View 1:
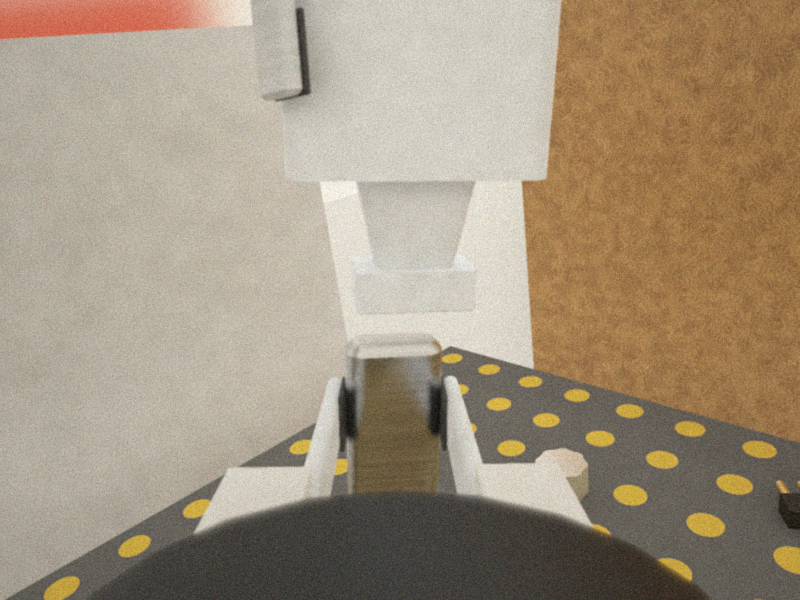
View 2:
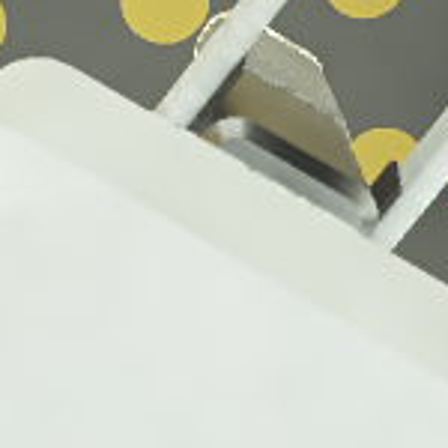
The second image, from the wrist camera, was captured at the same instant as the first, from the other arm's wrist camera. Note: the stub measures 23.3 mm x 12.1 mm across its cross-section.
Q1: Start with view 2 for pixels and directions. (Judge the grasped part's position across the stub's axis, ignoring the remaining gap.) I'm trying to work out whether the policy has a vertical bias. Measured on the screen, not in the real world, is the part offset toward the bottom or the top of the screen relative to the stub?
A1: Bottom
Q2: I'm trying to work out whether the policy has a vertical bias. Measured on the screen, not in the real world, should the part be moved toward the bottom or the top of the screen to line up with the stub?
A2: Top
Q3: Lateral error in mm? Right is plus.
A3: -7.6 mm
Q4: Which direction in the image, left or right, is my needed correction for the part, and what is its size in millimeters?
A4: Right, 7.6 mm
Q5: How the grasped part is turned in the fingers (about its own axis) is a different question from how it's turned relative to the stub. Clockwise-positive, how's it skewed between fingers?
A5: +29°
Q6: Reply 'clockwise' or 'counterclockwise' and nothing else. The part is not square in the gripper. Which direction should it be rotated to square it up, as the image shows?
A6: counterclockwise
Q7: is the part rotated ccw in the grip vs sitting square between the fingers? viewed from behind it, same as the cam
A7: no
